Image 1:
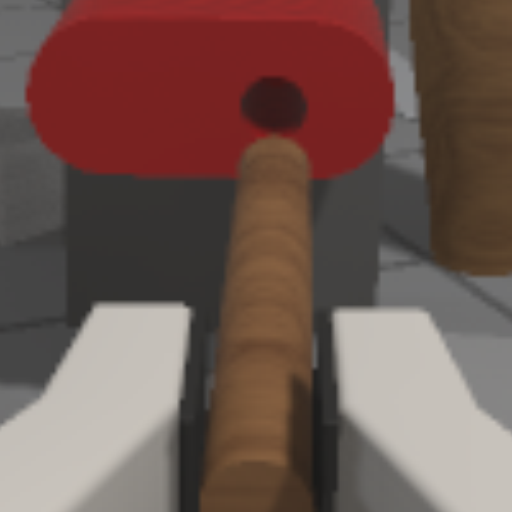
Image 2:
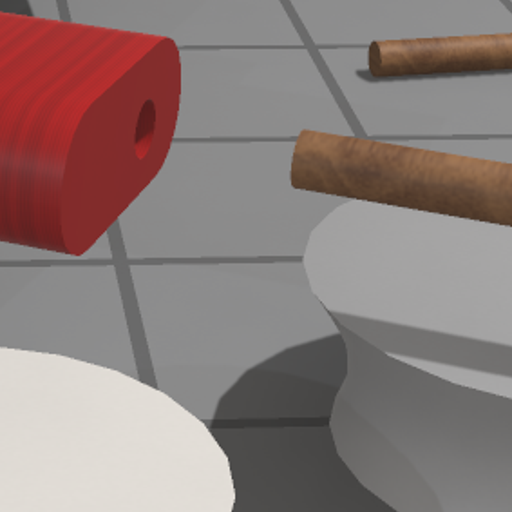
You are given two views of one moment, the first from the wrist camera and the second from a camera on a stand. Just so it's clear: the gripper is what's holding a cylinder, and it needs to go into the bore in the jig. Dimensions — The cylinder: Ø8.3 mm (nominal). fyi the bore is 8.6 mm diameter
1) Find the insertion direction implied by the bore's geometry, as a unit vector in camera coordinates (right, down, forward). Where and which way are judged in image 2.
[-0.93, -0.17, 0.33]

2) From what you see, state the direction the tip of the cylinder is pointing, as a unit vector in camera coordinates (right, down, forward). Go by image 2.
[-0.93, -0.17, 0.33]

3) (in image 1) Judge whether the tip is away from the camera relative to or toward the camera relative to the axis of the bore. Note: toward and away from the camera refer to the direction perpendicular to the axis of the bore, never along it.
Away

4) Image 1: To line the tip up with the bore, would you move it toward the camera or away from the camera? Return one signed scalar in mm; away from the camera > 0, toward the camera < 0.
-0.8

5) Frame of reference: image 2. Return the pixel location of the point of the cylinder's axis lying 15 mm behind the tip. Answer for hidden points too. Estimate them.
[405, 177]

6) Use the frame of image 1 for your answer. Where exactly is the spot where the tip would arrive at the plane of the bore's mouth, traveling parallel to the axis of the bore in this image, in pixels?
[277, 114]

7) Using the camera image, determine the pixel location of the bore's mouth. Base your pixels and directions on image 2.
[145, 128]

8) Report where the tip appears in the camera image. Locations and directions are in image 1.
[274, 171]

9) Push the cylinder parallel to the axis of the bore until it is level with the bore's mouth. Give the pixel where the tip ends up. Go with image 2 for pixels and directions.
[146, 133]

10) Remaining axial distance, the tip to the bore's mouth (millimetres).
22.6 mm

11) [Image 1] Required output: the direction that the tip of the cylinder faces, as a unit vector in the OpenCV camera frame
[0.03, -0.35, 0.93]

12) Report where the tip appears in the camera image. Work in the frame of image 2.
[299, 158]

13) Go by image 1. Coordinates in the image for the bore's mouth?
[273, 108]
